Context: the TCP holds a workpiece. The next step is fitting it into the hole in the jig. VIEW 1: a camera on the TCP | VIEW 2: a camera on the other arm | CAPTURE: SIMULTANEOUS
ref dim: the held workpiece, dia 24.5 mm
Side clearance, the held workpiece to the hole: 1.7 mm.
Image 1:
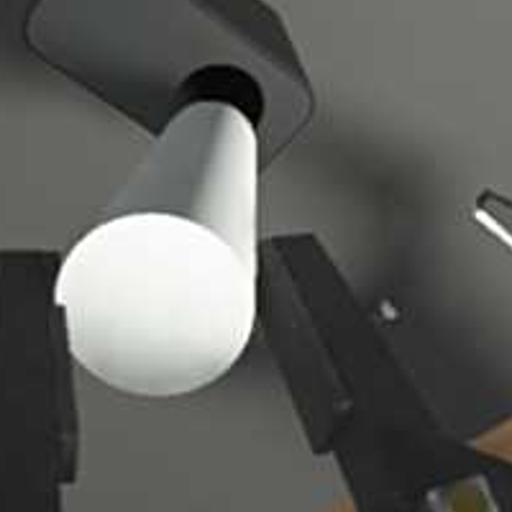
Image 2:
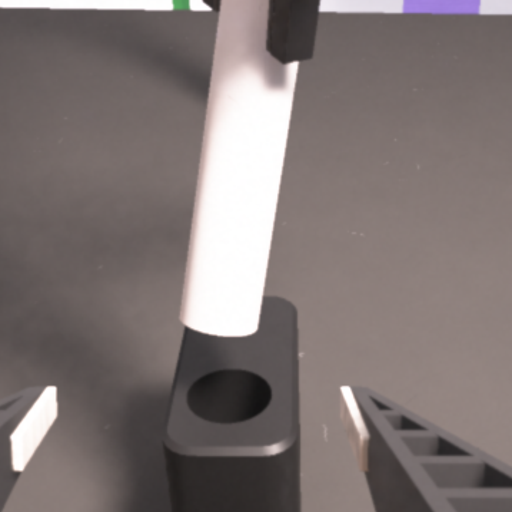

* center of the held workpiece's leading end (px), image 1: [208, 147]
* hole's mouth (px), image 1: [218, 107]
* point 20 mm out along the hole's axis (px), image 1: [223, 139]
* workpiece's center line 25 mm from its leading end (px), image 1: [202, 168]
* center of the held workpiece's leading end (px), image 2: [218, 322]
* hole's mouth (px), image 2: [229, 395]
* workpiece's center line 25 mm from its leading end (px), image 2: [229, 244]
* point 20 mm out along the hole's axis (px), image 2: [225, 344]
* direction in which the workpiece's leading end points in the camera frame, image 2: [-0.14, 0.96, 0.22]
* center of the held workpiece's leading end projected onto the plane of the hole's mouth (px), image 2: [223, 387]
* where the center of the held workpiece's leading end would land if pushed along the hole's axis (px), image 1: [204, 105]

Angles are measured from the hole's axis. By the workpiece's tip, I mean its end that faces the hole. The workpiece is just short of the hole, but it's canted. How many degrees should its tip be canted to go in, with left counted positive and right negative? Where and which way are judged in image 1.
+4.2°

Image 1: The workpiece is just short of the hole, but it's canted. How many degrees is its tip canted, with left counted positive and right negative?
-4.2°

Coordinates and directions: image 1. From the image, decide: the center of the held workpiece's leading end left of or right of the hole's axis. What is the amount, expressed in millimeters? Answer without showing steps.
4.1 mm left

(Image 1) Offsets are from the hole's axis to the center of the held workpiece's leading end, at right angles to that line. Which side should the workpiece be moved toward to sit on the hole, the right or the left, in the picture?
right

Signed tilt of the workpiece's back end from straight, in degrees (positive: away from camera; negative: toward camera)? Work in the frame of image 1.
-19.1°

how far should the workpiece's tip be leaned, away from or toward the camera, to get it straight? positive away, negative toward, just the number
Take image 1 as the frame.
-19.1°
